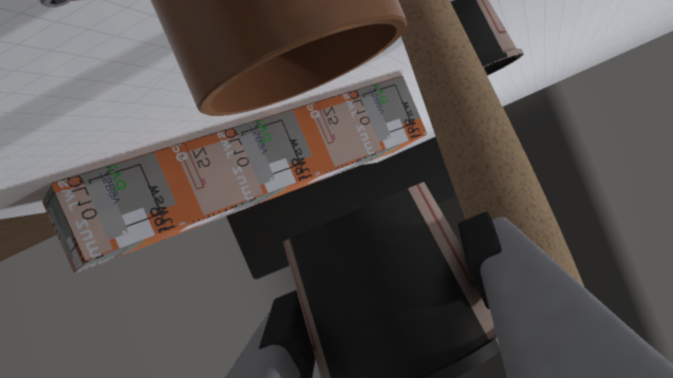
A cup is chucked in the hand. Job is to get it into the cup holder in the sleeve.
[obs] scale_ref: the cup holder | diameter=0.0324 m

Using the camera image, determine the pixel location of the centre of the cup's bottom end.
[353, 211]
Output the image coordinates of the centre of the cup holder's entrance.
[304, 70]
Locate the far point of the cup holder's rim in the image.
[311, 88]
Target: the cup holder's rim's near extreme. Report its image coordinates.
[295, 47]
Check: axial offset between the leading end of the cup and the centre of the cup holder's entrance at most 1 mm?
no
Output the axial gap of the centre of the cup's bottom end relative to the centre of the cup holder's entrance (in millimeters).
24 mm
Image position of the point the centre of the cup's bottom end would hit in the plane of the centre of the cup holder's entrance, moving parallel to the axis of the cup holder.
[296, 78]
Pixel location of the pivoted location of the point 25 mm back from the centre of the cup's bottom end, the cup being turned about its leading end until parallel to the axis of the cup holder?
[412, 348]
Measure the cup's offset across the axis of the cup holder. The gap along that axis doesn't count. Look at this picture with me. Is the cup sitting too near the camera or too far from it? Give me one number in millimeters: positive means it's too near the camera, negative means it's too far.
-3 mm
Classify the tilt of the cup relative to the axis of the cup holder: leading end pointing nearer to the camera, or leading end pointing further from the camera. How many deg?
0°
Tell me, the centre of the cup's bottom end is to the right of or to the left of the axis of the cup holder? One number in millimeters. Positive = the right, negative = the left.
-2
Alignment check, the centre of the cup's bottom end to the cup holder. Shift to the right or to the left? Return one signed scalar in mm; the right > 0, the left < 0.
2
